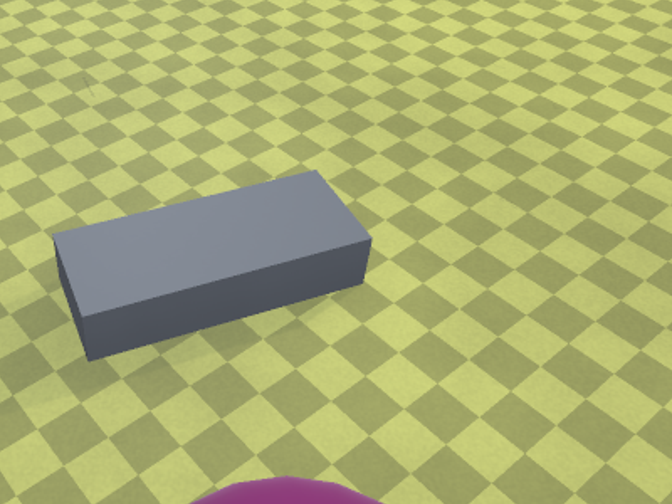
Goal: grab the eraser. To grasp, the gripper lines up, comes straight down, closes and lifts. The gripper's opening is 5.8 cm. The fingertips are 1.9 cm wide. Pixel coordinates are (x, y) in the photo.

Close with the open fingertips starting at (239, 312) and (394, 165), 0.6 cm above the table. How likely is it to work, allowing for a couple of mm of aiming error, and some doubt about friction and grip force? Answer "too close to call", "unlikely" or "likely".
unlikely
